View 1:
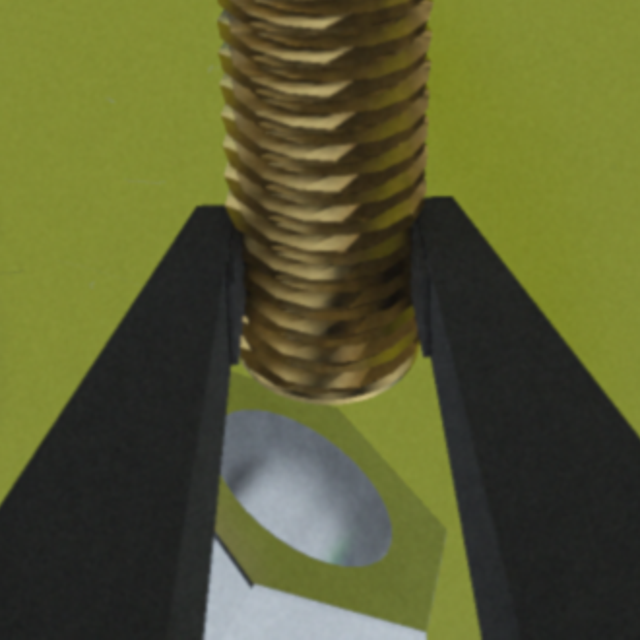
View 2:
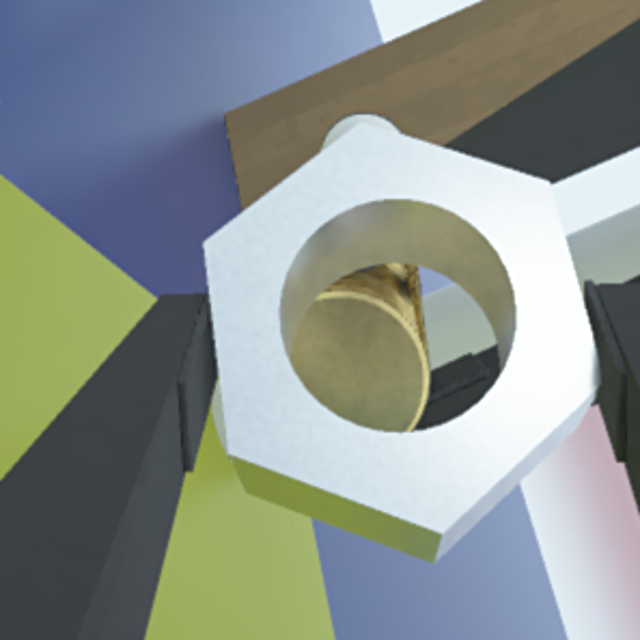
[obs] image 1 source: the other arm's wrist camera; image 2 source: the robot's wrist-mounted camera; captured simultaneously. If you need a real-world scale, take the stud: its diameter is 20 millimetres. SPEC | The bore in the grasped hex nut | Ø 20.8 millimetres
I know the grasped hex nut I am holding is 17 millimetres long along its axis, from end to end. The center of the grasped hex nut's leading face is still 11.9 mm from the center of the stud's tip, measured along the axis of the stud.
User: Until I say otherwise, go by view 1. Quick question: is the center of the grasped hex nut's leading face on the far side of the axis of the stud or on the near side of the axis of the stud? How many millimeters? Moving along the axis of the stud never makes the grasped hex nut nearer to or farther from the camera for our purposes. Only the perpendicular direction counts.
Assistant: 7 mm to the near side
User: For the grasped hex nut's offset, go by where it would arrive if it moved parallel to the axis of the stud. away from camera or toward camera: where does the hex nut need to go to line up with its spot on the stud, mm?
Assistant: away from camera, 7 mm
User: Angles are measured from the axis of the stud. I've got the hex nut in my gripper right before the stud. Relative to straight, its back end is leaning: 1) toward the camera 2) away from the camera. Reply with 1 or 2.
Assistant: 1
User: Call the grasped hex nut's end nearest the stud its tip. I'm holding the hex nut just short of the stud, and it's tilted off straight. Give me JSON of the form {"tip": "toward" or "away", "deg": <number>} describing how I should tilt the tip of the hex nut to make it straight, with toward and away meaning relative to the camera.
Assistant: {"tip": "toward", "deg": 14}
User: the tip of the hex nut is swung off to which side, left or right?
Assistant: right
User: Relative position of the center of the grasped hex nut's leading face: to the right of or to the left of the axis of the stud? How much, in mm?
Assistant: 3 mm left
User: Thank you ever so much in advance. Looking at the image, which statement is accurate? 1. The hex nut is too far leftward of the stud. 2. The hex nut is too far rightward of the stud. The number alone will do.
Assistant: 1
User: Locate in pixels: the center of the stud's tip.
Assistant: (327, 338)
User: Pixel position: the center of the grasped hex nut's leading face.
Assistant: (302, 482)
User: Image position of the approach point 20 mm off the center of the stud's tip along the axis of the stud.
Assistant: (329, 482)
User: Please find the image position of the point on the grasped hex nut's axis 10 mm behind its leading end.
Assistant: (255, 561)
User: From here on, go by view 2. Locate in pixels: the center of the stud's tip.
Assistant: (340, 380)
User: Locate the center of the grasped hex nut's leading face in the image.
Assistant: (395, 364)
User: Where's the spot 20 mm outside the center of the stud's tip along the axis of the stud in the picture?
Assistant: (332, 448)
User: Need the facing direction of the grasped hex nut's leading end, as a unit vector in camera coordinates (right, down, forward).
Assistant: [-0.01, 0.52, 0.85]
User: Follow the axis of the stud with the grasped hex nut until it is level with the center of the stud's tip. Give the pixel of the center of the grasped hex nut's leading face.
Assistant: (394, 331)
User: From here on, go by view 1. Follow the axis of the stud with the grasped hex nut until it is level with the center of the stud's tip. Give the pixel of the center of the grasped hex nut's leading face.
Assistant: (300, 392)
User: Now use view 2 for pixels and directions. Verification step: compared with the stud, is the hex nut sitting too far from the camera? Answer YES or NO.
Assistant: NO
